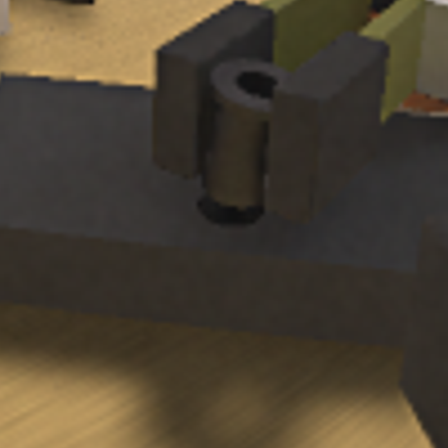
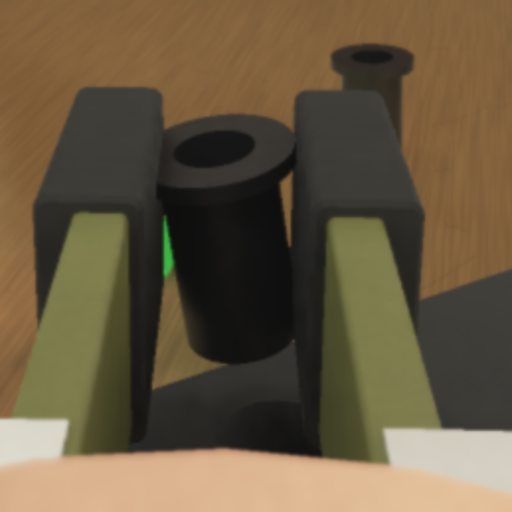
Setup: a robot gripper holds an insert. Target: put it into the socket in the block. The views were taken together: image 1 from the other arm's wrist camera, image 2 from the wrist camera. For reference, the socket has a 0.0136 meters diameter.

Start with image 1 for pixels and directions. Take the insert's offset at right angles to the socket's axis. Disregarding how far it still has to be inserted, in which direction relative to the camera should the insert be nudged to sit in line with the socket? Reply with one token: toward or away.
away
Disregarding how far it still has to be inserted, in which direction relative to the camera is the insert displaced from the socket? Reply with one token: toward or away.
toward
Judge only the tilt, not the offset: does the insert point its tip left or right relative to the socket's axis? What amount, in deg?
left, 6°
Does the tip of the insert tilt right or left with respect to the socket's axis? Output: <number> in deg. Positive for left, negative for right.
6
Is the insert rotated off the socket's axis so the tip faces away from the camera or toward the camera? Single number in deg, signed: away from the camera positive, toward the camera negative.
1
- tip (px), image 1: (234, 186)
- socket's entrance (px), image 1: (230, 207)
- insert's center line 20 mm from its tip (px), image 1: (256, 97)
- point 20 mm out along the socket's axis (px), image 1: (240, 122)
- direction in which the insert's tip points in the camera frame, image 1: [-0.10, 0.82, 0.56]
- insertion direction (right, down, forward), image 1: [0.01, 0.85, 0.52]
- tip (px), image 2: (242, 328)
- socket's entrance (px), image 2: (277, 438)
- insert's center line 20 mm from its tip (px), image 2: (217, 172)
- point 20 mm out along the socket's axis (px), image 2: (274, 279)
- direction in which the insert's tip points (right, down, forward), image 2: [0.15, 0.94, 0.30]
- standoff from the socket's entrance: 10 mm
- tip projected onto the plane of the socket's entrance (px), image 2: (245, 403)
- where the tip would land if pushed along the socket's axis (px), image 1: (229, 228)
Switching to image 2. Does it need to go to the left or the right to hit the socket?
right
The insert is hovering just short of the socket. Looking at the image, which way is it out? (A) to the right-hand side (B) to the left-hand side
B
